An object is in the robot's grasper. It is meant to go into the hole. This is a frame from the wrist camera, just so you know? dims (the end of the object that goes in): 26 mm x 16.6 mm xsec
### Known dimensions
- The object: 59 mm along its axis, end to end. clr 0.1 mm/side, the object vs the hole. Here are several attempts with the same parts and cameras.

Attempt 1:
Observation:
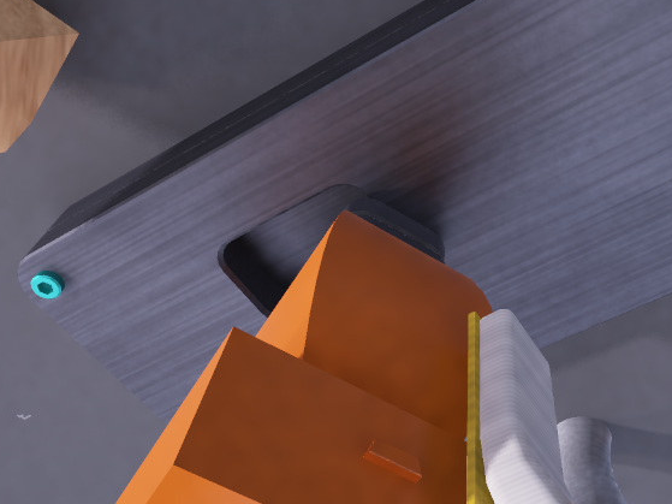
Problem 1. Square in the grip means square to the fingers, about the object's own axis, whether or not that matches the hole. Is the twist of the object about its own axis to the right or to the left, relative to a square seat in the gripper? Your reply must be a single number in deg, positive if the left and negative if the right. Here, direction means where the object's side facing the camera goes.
26
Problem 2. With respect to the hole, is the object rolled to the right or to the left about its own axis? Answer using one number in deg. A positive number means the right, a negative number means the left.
-26
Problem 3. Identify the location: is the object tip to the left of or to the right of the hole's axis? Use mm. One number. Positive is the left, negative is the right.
-8.0
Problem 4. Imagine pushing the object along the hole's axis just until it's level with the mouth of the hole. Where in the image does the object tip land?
[364, 269]

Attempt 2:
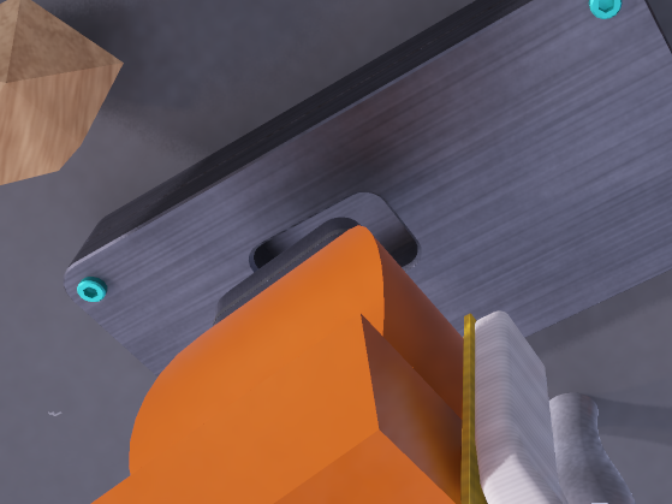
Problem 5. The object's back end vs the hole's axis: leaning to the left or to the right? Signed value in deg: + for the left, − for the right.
-9
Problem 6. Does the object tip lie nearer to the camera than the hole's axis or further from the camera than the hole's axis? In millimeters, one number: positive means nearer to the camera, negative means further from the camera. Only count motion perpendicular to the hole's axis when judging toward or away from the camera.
3.4
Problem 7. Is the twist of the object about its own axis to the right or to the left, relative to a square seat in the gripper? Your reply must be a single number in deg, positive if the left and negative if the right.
2
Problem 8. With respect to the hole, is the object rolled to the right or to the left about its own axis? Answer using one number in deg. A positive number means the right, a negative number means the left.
-2
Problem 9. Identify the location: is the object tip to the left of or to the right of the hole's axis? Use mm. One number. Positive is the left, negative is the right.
2.9
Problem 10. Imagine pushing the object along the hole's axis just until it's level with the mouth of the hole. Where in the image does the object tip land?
[321, 238]

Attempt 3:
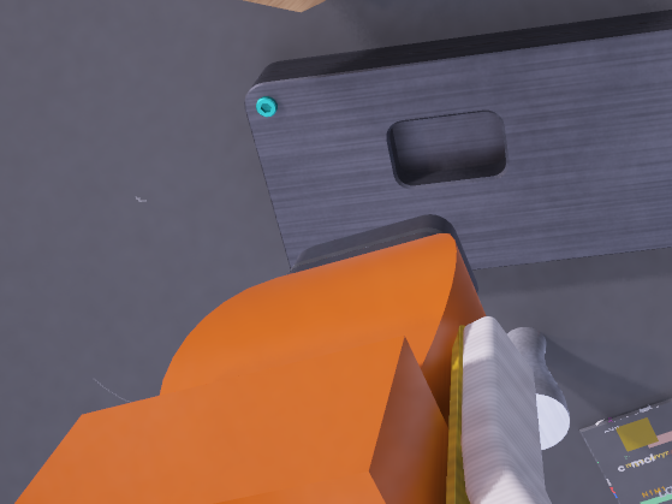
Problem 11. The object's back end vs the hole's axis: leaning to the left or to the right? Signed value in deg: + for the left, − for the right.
5
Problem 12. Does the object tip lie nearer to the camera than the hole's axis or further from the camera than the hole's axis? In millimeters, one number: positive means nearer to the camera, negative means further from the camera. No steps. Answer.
9.5
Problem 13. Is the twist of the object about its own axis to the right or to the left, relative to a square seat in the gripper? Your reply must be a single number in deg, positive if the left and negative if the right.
-11
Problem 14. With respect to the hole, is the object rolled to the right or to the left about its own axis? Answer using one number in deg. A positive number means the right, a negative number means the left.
-12
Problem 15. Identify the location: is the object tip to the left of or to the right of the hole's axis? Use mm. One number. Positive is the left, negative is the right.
8.4
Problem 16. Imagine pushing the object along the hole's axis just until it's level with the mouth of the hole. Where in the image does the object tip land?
[416, 109]
